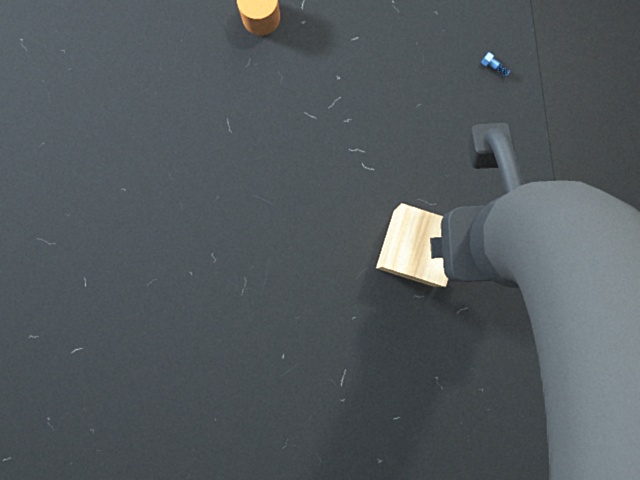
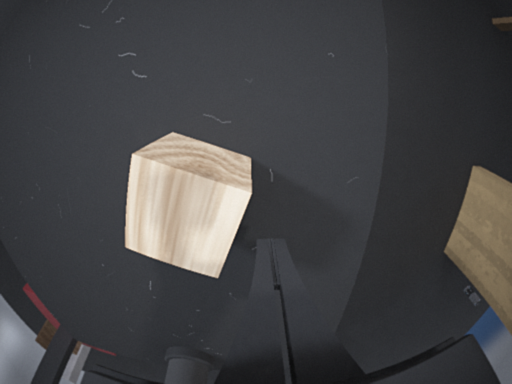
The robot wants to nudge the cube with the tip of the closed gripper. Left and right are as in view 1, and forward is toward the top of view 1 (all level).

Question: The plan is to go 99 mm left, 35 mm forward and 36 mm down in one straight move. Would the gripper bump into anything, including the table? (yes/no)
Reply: yes
